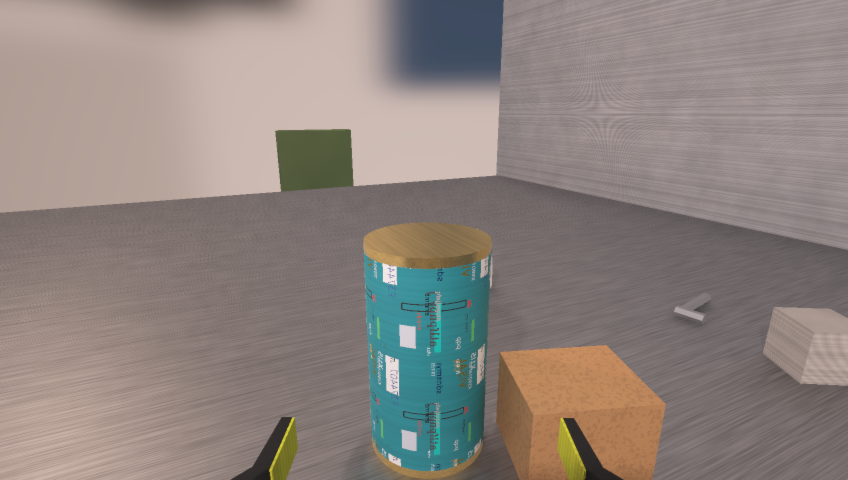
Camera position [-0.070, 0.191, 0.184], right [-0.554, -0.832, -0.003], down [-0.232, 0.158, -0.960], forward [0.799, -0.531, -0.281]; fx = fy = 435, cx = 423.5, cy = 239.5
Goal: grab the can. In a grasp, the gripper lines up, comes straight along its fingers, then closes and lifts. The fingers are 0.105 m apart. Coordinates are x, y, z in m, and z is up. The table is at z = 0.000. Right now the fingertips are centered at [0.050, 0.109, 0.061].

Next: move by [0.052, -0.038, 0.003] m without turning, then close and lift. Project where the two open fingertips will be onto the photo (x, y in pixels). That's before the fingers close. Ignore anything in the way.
[334, 345] and [528, 345]

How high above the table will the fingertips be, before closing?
0.064 m

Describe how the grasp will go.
It's held firmly, and lifts cleanly.

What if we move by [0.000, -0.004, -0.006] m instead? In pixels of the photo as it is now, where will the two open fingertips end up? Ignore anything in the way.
[308, 441] and [564, 442]

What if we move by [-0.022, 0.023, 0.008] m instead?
[247, 478] and [567, 479]

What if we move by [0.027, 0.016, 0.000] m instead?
[239, 411] and [483, 411]

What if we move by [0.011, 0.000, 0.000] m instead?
[288, 417] and [537, 418]

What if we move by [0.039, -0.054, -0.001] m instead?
[373, 353] and [568, 353]
